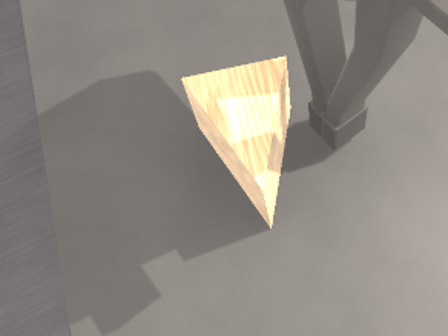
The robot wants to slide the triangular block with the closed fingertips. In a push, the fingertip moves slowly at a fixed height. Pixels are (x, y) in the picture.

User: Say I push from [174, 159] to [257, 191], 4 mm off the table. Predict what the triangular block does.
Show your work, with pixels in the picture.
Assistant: In the picture, it goes mostly right.
The center of mass is at [248, 130]. Projected to the push's height, it's at [252, 148].
The push's line passes below the center of mass.
Pushing right, below the center of mass, turns it counterclockwise.
Answer: It slides, and turns counterclockwise by about 20° (seen from above).
